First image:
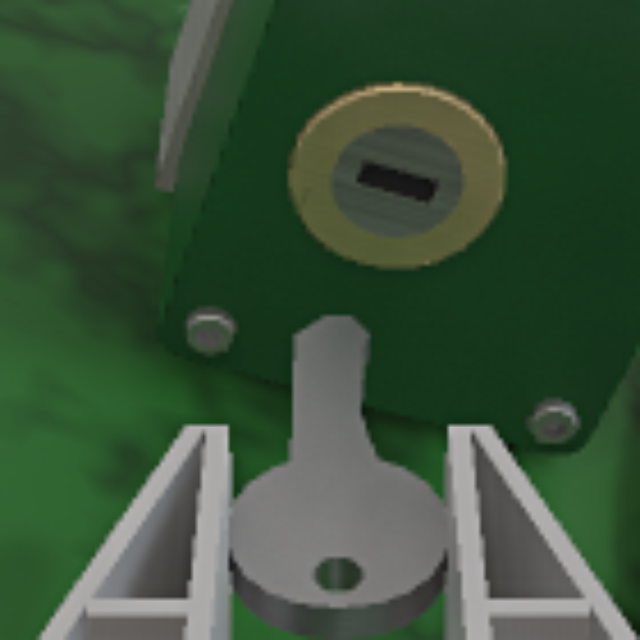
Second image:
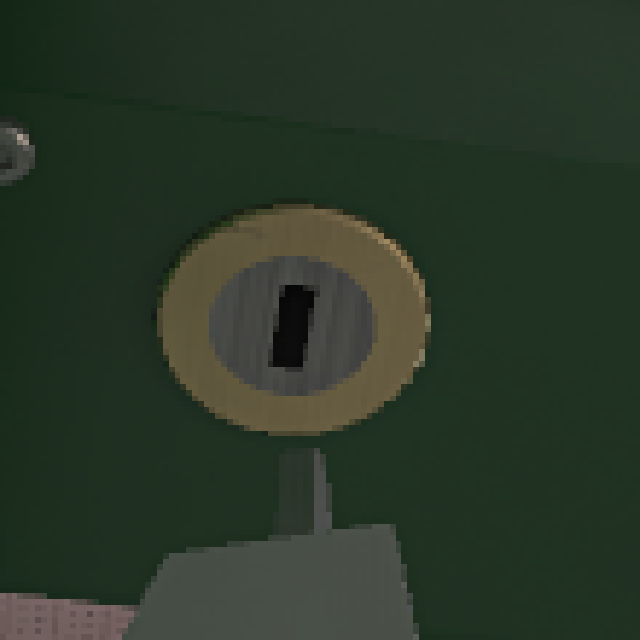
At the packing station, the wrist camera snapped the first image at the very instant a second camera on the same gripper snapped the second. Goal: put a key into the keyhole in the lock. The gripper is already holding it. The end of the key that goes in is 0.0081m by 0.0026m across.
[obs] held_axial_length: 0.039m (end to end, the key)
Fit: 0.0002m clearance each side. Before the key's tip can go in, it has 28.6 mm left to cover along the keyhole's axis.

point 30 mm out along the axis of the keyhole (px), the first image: (404, 356)
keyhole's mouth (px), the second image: (292, 327)
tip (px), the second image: (306, 469)
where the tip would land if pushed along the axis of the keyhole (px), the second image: (307, 260)
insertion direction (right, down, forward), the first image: [0.00, -0.60, 0.80]
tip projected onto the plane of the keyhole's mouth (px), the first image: (338, 162)
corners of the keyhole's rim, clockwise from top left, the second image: (282, 283), (317, 287), (302, 369), (268, 365)
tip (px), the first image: (338, 327)
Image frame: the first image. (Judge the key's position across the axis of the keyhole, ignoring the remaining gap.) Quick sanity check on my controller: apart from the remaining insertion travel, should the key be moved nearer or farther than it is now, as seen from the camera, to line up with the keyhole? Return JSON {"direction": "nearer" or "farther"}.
{"direction": "farther"}
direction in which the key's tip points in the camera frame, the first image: [0.00, -0.60, 0.80]
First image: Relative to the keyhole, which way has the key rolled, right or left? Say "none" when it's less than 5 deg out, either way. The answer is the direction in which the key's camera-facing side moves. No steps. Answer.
left
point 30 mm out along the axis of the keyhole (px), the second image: (289, 551)
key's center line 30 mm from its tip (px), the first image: (338, 548)
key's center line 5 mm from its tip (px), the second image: (306, 511)
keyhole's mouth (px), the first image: (397, 182)
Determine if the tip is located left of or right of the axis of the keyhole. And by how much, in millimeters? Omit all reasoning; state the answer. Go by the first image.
left, 6.2 mm
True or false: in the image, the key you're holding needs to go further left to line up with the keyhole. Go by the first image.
False
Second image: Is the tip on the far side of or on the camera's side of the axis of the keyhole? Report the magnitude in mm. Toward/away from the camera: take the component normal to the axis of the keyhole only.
camera's side, 6.6 mm
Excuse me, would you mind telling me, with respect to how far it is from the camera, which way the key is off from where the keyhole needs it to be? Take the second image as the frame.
Too near the camera
